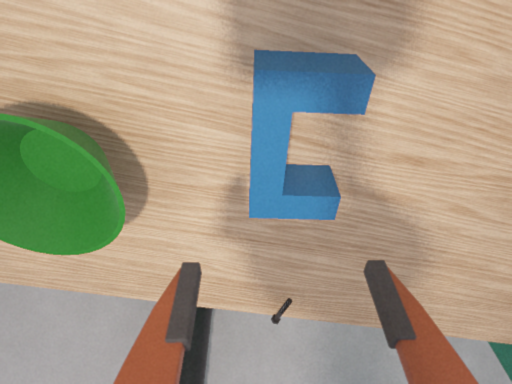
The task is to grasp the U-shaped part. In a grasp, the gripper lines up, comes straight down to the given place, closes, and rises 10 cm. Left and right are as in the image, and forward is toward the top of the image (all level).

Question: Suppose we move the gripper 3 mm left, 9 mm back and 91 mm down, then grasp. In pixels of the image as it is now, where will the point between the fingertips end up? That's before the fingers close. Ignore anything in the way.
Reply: (265, 154)

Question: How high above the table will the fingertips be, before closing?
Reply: 18 mm

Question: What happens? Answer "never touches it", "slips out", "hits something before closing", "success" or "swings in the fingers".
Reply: success
